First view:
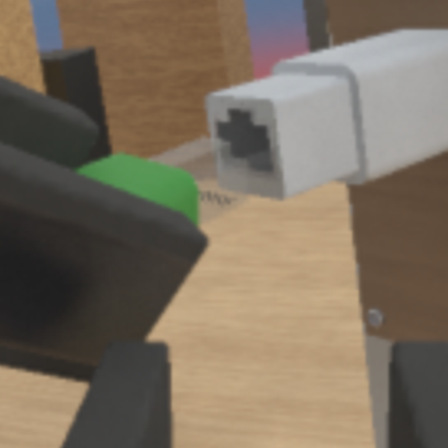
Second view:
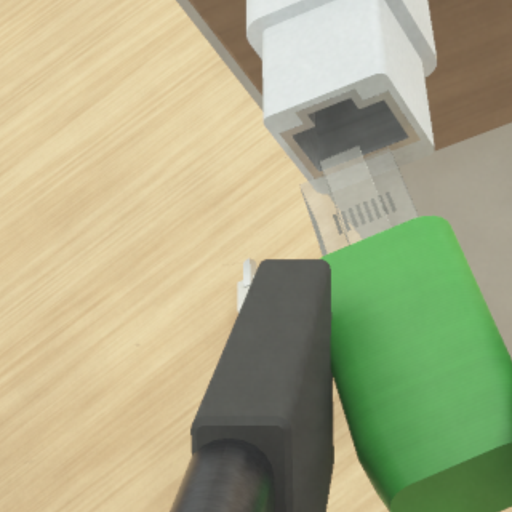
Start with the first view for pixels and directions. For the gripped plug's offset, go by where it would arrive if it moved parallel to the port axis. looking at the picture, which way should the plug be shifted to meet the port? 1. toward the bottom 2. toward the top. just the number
2
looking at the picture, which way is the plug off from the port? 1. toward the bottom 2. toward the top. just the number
1
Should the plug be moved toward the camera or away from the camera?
toward the camera
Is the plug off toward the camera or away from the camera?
away from the camera
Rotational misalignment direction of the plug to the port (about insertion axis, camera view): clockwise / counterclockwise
clockwise
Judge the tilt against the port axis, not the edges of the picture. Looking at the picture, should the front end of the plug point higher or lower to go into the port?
lower
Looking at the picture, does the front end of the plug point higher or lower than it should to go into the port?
higher
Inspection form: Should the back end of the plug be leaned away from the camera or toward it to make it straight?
The back end should be leaned 12° away from the camera.
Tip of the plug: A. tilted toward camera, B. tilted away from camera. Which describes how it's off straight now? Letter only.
B
